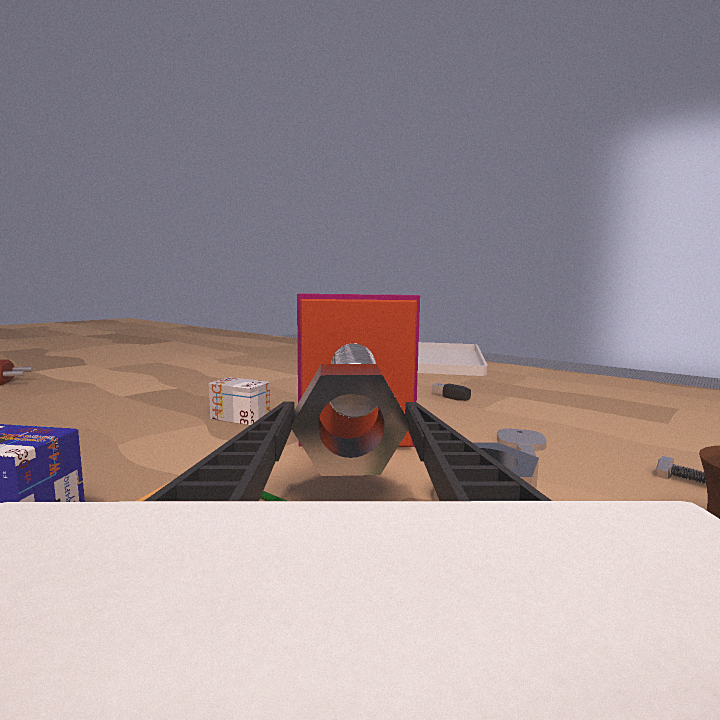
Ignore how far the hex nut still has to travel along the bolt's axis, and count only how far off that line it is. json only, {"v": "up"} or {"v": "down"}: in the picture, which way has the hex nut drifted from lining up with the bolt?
{"v": "down"}

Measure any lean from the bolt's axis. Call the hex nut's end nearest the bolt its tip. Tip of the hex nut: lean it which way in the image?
Right

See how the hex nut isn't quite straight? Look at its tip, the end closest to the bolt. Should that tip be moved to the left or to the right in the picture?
Right

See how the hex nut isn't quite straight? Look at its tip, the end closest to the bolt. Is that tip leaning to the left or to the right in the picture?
Left

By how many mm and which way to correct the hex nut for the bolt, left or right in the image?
2.5 mm right

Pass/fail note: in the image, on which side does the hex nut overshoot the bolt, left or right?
Left

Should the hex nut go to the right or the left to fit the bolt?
It should go to the right.
